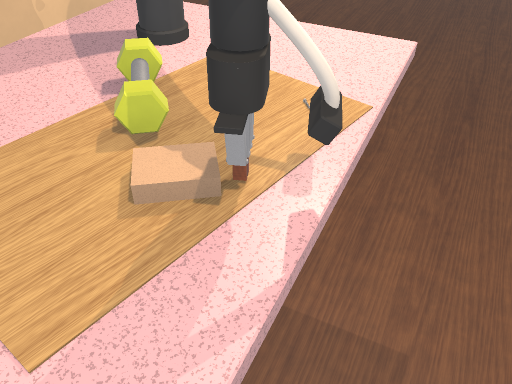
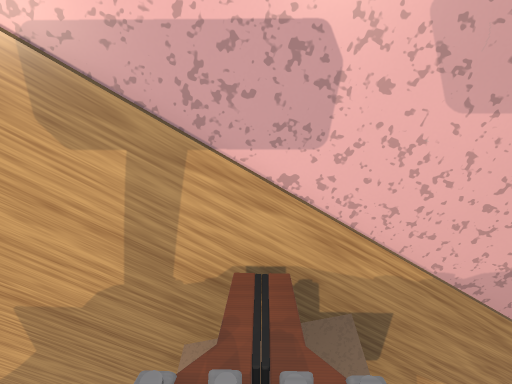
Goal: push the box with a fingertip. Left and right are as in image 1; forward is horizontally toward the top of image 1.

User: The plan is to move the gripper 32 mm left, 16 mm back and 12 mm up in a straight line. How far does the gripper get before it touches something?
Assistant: About 15 mm
